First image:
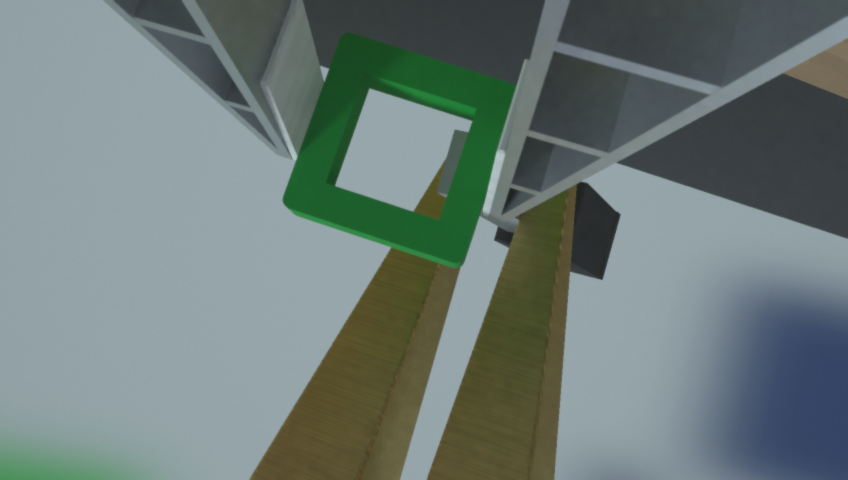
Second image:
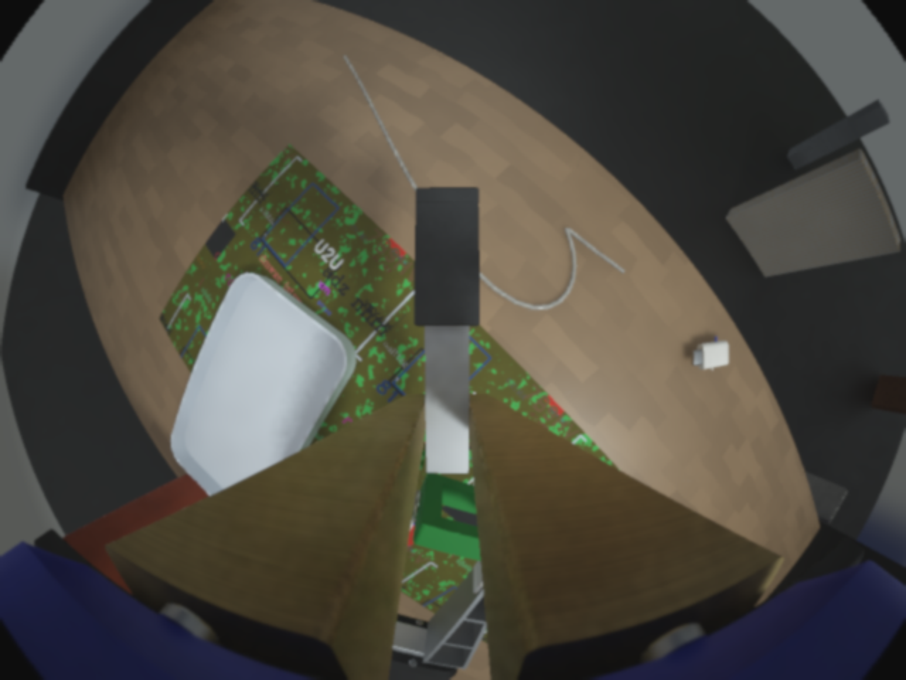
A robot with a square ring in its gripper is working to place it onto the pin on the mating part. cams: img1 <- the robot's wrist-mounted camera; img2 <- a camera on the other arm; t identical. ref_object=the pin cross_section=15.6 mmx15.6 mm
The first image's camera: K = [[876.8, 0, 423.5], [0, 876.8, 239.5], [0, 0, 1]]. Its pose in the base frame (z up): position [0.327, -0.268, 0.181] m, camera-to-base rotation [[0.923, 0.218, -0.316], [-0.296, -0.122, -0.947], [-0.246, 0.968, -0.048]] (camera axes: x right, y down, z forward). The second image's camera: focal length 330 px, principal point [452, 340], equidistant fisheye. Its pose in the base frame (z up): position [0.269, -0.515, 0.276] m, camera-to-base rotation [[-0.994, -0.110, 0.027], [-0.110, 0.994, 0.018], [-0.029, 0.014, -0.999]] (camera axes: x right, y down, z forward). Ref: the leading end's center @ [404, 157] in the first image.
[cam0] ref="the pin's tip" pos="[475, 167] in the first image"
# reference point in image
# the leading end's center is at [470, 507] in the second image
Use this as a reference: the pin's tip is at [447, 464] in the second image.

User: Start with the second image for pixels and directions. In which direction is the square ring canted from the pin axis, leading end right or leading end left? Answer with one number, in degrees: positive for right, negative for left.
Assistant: +21
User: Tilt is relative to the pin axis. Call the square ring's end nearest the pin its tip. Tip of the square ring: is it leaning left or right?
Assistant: Right.
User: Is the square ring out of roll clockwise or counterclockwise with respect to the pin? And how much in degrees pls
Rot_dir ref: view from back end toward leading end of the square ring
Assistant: Clockwise, 2°
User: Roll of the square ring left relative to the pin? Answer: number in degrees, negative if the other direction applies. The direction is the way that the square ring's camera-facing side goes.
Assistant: -2
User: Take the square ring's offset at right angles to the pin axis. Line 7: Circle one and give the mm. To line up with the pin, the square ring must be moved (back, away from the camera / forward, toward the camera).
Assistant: Back, away from the camera, 4 mm
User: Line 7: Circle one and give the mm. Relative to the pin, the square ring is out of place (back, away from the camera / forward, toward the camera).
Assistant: Forward, toward the camera, 4 mm
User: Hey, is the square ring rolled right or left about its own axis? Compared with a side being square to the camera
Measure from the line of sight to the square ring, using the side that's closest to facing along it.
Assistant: Right
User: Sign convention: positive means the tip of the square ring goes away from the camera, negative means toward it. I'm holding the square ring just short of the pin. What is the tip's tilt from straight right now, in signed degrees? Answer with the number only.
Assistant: -4
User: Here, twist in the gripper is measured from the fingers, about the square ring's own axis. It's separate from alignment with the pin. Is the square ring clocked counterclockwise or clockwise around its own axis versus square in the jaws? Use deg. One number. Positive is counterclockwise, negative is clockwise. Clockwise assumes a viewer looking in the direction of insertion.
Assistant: -2
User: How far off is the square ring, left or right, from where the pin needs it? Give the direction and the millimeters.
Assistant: 9 mm right
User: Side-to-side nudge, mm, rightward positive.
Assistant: -9 mm
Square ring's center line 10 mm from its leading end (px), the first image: [401, 146]
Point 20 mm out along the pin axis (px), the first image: [443, 144]
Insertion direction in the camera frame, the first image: [0.39, 0.16, 0.91]
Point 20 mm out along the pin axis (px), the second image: [448, 507]
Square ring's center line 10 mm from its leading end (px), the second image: [461, 524]
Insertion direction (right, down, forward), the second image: [0.00, -1.00, -0.03]
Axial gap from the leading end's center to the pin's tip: 18 mm
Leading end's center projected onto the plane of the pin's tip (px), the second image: [471, 468]
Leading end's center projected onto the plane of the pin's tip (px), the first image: [435, 175]
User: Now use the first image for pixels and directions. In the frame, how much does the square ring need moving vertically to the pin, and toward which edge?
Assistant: 1 mm, toward the top edge
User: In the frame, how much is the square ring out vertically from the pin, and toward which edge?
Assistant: 1 mm, toward the bottom edge
